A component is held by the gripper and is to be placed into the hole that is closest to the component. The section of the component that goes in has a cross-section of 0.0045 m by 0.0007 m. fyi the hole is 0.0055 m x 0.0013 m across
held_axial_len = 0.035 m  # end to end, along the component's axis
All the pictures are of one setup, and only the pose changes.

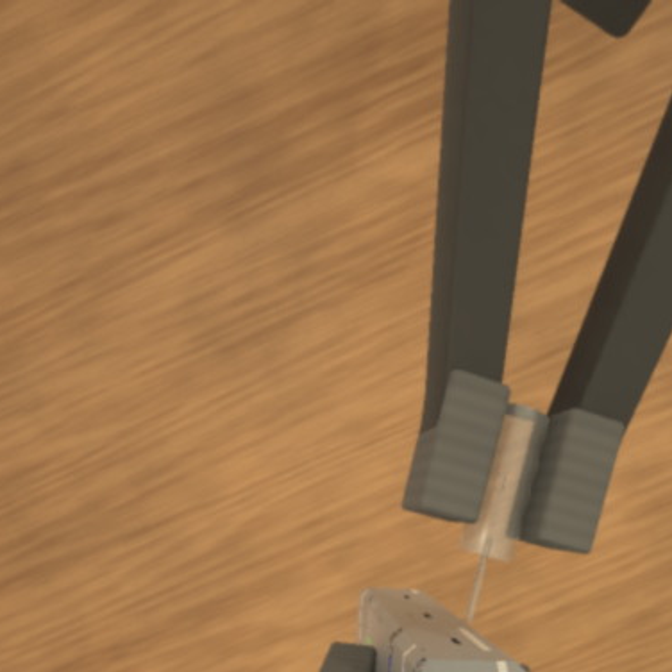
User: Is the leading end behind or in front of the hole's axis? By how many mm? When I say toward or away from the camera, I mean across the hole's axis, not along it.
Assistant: Behind, 2.5 mm

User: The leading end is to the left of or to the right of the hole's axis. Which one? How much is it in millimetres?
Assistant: Right, 1.9 mm
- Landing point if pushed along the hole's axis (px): (466, 639)
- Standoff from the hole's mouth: 3.0 mm

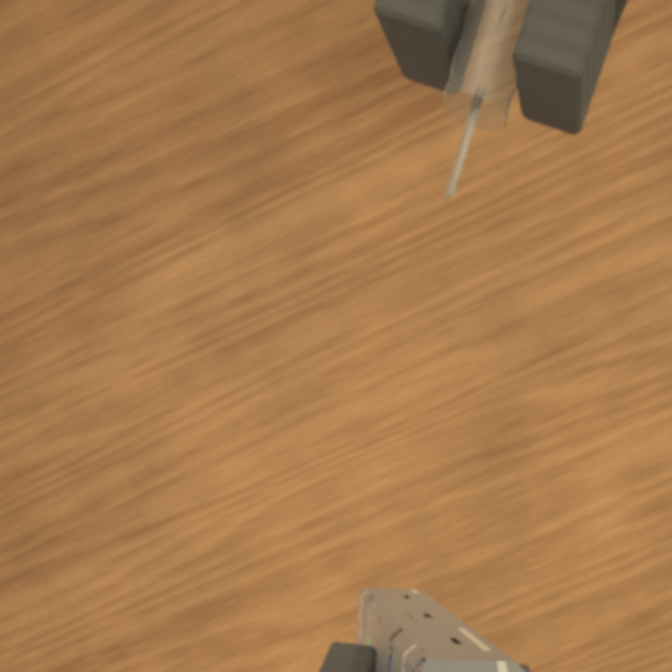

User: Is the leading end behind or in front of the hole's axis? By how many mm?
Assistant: In front, 1.8 mm

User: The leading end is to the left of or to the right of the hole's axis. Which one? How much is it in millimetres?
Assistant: Left, 6.2 mm
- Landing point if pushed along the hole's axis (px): (417, 640)
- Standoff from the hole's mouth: 66.2 mm

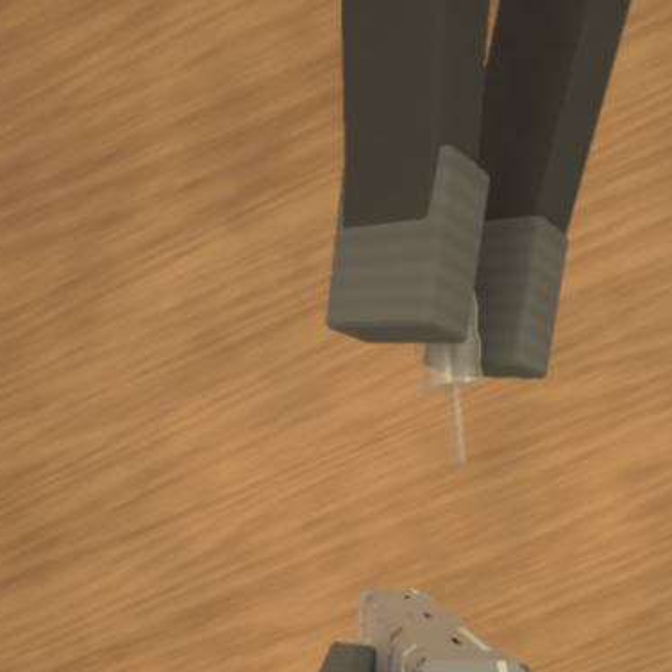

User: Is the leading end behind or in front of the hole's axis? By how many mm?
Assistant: In front, 2.5 mm

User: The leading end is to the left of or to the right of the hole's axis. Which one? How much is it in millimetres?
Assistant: Left, 1.8 mm
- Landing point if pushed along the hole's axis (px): (444, 643)
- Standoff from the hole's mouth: 28.4 mm
